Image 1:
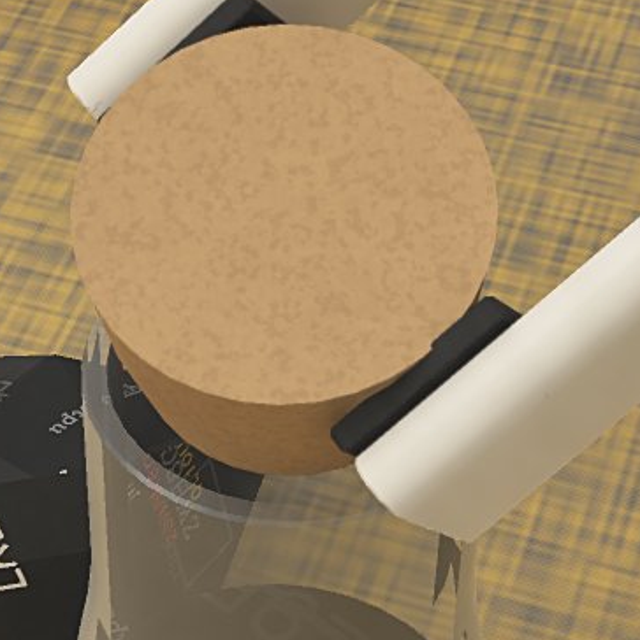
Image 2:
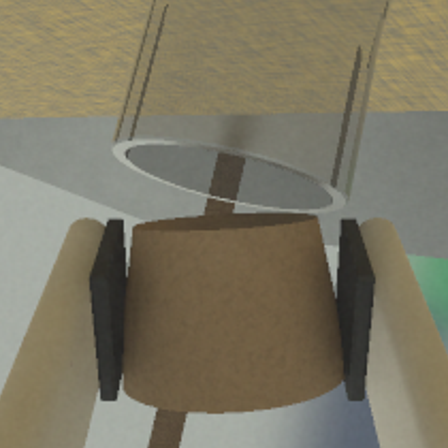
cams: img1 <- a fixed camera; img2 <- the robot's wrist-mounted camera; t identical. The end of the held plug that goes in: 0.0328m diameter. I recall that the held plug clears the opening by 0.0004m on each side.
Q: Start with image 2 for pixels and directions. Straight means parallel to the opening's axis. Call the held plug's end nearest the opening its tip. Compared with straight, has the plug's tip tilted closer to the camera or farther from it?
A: Closer to the camera.
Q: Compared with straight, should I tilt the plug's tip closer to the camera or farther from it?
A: Farther from the camera.
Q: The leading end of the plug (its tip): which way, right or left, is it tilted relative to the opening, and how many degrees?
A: Left, 16°
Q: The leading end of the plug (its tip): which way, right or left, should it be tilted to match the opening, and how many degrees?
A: Right, 16°
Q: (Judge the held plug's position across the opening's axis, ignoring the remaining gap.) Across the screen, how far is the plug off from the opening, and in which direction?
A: 1.0 mm to the right
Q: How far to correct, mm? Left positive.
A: 1.0 mm
